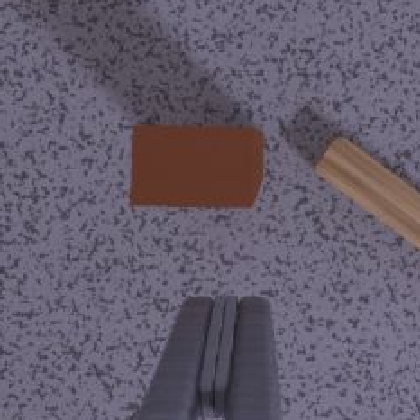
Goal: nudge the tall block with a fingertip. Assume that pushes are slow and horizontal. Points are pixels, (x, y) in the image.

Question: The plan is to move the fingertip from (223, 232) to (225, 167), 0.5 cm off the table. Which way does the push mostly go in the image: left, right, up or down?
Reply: up

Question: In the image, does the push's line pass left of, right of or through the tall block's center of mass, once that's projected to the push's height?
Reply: Through it

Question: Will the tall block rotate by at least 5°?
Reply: No.
